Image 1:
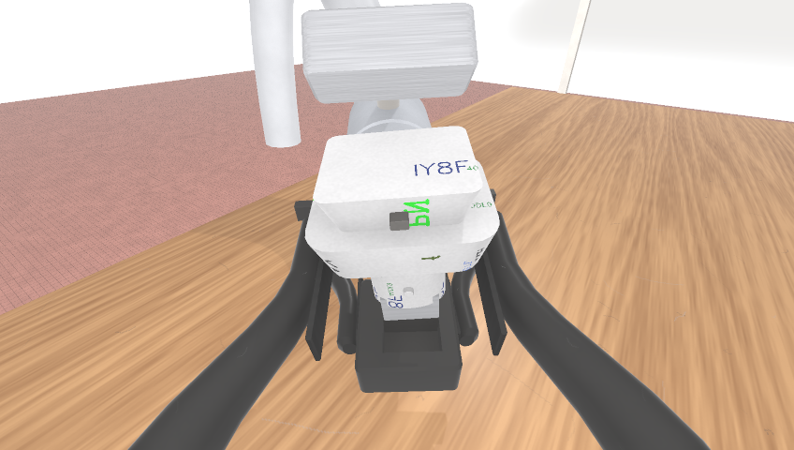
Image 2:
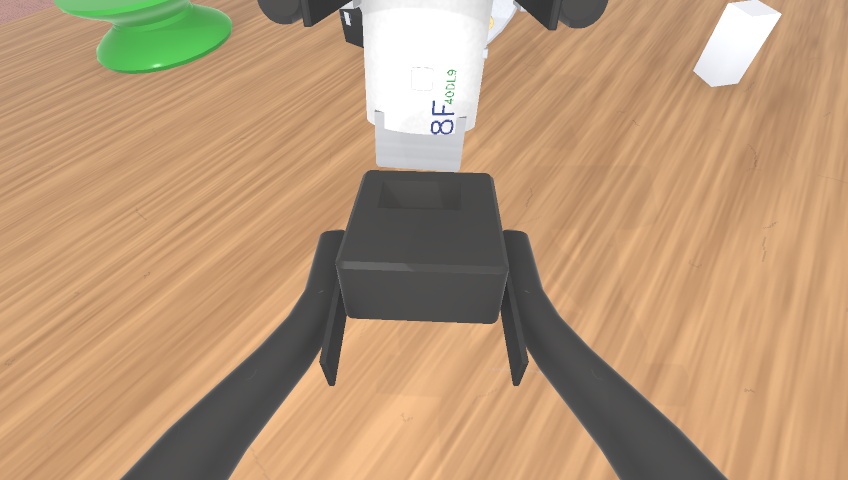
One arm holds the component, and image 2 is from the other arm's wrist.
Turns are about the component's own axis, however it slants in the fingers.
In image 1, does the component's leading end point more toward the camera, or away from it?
Away
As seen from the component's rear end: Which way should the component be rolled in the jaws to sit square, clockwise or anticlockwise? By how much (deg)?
0°
